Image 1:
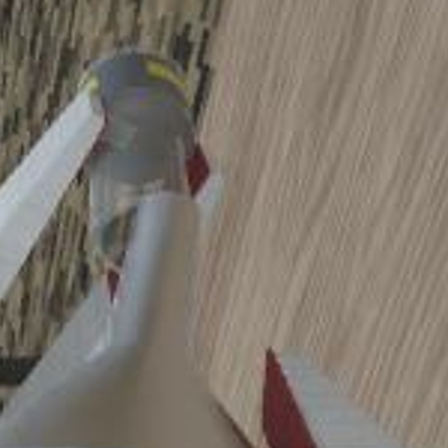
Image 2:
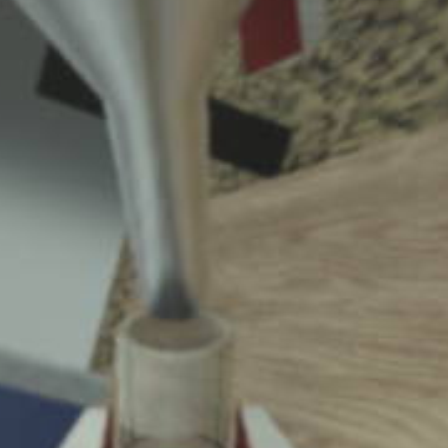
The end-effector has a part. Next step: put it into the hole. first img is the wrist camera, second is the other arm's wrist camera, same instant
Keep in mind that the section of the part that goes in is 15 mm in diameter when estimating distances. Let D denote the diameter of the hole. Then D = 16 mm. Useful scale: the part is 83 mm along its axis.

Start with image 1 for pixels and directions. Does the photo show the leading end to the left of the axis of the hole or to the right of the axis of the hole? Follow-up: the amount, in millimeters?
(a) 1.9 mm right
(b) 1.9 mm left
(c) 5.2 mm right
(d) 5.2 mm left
c
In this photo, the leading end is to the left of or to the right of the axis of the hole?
right
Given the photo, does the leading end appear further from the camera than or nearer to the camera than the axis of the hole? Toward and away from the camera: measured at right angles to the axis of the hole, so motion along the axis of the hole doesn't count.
nearer
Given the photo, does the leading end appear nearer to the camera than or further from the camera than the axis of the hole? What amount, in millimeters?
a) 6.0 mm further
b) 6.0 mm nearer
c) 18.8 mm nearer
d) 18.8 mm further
b
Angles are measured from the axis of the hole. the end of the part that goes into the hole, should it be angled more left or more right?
left
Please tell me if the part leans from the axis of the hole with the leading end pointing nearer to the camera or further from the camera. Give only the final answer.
nearer
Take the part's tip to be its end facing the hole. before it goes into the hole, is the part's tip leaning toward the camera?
yes
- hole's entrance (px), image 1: [142, 239]
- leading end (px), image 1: [168, 215]
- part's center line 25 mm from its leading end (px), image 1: [153, 315]
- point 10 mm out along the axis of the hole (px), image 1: [145, 274]
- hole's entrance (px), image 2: [175, 328]
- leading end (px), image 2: [177, 301]
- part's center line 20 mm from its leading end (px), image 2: [166, 196]
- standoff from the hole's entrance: 1.2 mm
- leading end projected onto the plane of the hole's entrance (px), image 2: [177, 308]
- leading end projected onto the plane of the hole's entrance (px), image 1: [168, 211]
